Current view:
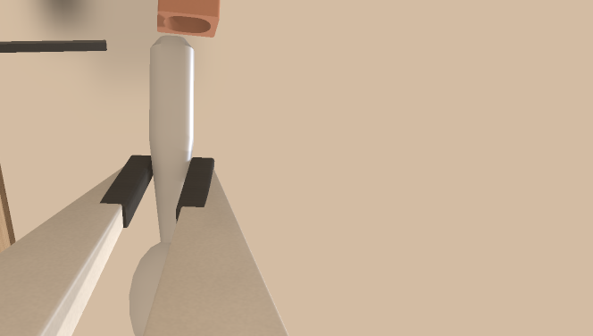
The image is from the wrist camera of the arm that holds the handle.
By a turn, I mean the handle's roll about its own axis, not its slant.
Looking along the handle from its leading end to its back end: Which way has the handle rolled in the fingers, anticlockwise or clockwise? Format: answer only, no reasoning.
Anticlockwise
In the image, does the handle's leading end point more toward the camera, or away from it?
Away
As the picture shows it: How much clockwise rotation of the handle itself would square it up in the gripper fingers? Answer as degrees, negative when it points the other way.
-10
